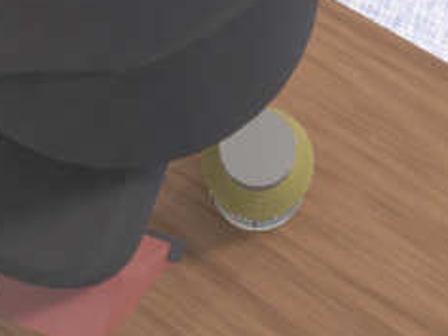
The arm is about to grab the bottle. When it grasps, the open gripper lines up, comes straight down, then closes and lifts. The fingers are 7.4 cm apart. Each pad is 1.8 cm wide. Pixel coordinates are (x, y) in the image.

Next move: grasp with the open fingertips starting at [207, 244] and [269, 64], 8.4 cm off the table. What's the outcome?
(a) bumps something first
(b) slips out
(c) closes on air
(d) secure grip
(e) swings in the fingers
d
